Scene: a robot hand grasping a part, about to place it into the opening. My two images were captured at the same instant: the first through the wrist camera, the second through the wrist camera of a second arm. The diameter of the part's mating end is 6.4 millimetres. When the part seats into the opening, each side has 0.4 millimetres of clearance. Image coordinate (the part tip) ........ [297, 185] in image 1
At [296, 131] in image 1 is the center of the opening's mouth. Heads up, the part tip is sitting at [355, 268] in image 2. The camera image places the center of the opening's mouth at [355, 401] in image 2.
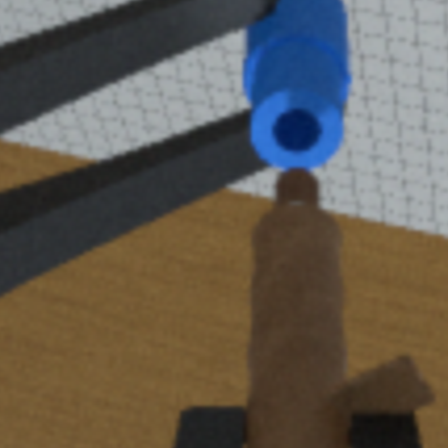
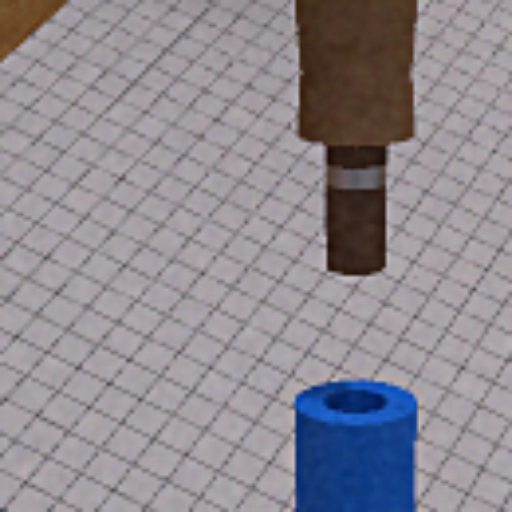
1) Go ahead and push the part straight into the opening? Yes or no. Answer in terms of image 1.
Yes. It's lined up and straight, so guide it straight in.
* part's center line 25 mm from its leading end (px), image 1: [297, 290]
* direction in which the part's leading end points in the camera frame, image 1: [-0.01, -0.64, 0.77]
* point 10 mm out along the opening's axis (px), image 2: [355, 314]
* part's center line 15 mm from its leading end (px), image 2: [356, 122]
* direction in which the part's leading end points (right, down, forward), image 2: [0.00, 0.88, 0.48]
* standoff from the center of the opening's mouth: 15.1 mm
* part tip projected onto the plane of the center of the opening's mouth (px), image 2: [355, 401]
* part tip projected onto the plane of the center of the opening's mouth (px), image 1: [296, 131]
